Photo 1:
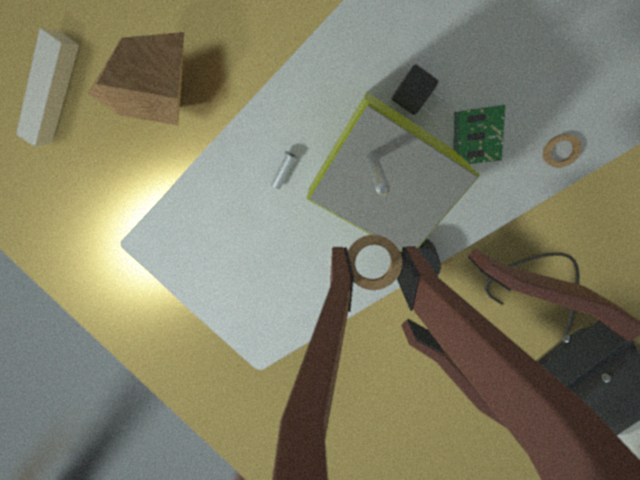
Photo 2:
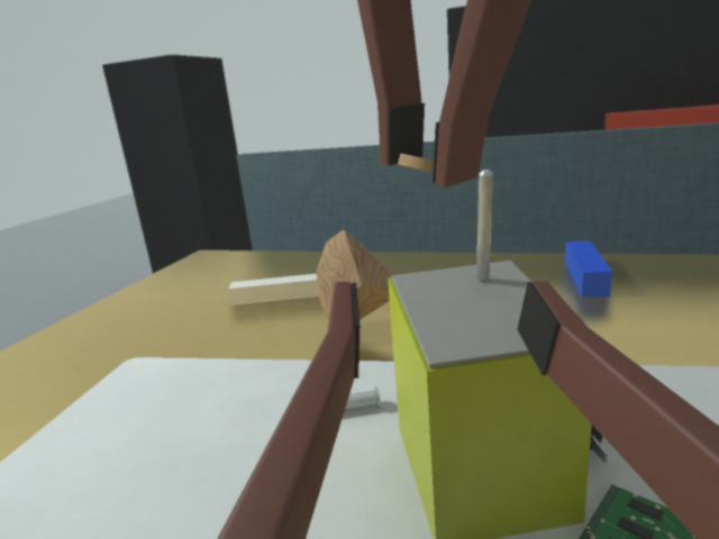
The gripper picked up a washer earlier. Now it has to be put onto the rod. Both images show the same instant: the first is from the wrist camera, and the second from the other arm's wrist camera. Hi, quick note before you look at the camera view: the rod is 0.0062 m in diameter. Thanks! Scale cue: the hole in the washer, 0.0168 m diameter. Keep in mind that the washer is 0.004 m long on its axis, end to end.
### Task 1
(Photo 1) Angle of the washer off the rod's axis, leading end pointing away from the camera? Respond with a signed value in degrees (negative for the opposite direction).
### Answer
20.4

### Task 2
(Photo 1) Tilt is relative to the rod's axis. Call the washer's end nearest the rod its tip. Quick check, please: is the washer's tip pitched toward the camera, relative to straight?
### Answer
No

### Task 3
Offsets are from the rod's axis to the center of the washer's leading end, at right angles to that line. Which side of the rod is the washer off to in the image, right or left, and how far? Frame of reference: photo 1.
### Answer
Left, 12.0 mm

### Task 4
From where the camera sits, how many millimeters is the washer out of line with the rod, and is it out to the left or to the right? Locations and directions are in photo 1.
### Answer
12.0 mm, to the left

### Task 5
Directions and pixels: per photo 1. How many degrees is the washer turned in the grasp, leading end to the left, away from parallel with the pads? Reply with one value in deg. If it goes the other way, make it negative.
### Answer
-4.8

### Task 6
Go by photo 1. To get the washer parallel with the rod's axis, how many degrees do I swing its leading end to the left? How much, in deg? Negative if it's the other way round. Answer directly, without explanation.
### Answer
-7.0

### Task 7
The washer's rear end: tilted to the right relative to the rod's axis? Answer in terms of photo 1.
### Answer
yes

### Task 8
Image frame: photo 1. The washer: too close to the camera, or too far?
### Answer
Too far

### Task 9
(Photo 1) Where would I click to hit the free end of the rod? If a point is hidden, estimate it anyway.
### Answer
[383, 190]

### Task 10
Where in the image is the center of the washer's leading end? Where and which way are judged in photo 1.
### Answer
[372, 261]

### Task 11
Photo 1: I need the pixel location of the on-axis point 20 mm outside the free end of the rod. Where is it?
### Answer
[389, 208]

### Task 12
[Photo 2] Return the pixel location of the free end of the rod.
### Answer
[486, 170]

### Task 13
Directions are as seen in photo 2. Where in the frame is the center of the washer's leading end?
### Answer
[428, 171]

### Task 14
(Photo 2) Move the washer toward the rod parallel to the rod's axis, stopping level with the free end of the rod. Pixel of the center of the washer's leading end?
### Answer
[428, 186]

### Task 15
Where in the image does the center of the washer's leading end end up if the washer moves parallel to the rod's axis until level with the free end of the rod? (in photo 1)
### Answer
[371, 254]

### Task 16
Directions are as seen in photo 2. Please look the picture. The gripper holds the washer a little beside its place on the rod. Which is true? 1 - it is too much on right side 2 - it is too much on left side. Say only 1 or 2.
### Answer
2

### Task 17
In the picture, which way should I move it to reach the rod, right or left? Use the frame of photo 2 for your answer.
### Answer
right
